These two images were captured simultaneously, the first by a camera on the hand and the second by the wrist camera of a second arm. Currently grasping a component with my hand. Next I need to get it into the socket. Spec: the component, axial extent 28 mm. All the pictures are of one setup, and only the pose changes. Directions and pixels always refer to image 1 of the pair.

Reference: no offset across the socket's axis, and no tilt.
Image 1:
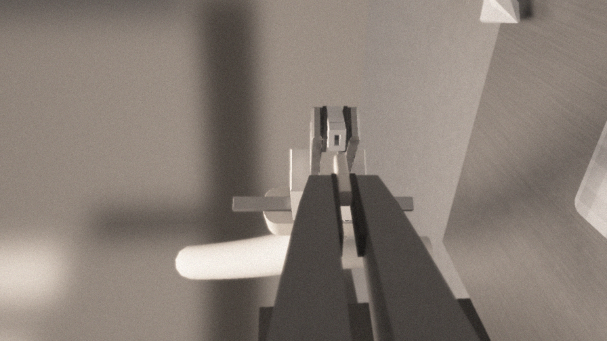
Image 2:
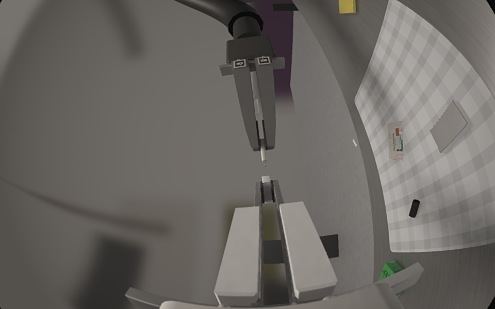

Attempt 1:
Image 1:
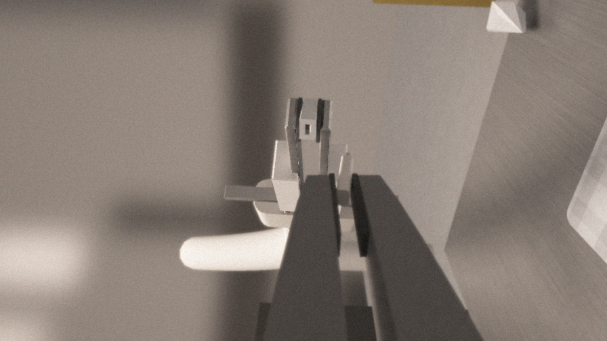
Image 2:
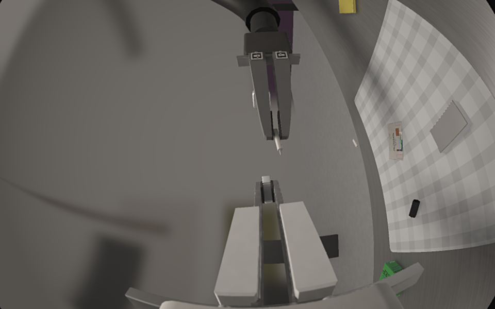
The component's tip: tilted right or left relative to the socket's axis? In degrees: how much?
5 deg right
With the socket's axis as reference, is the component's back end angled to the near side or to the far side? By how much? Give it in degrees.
1 deg to the near side
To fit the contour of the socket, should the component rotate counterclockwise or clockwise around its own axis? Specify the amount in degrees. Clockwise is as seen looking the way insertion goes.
1 deg clockwise

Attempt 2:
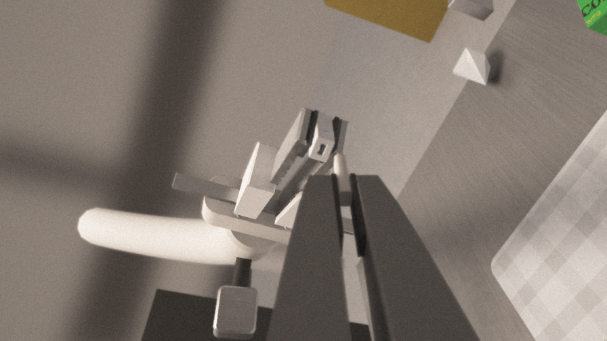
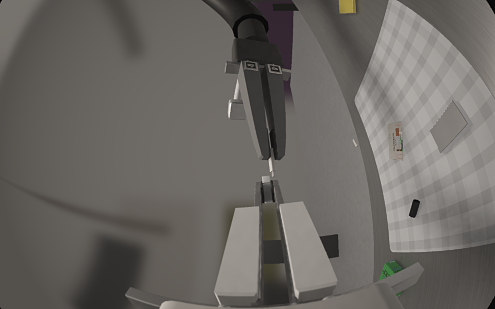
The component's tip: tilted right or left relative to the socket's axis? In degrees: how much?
0 deg
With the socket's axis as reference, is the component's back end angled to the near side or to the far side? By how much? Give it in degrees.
0 deg
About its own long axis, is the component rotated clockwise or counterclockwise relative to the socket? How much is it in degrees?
19 deg counterclockwise

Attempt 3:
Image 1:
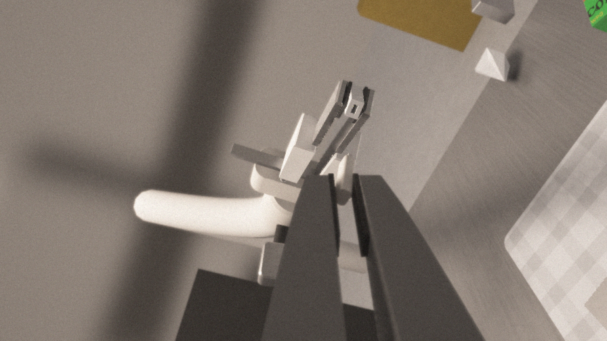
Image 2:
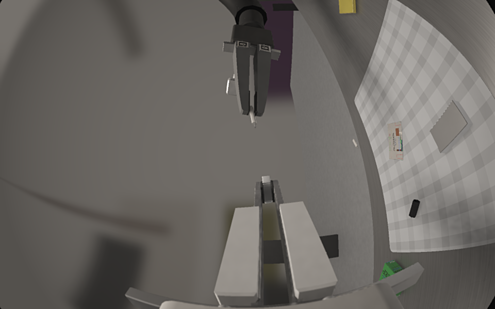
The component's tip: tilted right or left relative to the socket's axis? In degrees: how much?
4 deg right
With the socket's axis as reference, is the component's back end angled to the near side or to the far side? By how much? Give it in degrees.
2 deg to the near side
